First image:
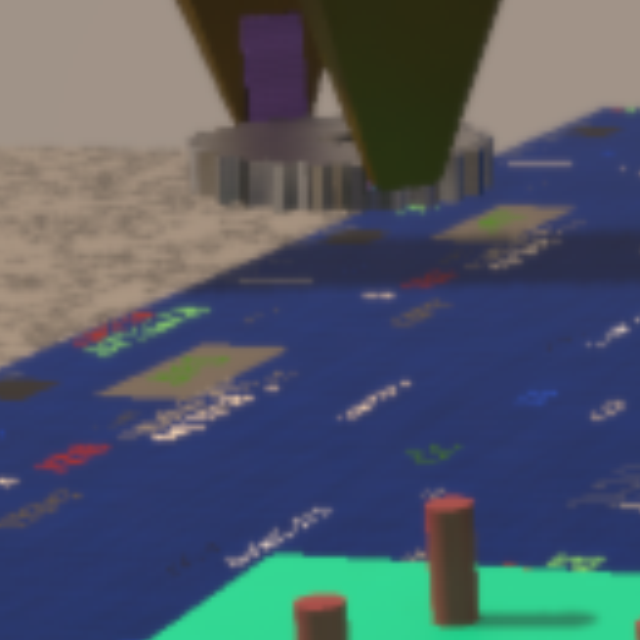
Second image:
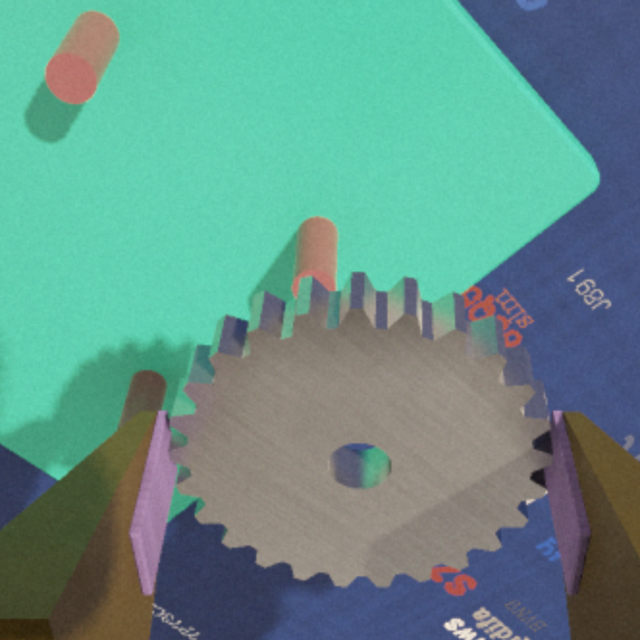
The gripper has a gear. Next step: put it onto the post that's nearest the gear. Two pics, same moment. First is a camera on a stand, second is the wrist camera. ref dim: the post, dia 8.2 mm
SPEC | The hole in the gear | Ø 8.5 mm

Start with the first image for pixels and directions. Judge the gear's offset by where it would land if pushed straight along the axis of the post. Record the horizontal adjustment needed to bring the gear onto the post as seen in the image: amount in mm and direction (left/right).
14.4 mm right
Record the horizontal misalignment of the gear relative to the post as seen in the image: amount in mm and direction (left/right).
14.4 mm left
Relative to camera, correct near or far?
Near
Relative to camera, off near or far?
Far
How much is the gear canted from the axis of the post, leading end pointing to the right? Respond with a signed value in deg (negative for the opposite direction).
-3
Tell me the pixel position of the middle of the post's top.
(448, 503)
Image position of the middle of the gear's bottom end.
(341, 184)
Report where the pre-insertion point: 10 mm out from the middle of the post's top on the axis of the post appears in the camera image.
(445, 445)
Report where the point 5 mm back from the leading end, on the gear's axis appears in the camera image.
(341, 154)
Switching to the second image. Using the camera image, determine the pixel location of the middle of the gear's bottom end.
(361, 427)
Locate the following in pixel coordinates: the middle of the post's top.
(314, 288)
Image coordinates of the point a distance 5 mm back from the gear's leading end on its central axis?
(360, 452)
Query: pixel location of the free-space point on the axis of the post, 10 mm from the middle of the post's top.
(312, 318)
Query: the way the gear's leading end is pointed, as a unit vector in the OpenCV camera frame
[0.03, -0.69, 0.72]
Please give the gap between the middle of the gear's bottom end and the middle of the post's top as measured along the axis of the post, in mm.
54.6 mm
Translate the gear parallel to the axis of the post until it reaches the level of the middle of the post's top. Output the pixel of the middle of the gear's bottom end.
(361, 231)
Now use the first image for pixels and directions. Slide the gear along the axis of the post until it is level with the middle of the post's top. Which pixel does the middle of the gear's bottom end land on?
(362, 503)
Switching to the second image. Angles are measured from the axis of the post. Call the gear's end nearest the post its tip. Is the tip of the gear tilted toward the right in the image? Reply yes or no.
yes
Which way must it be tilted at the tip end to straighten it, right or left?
left
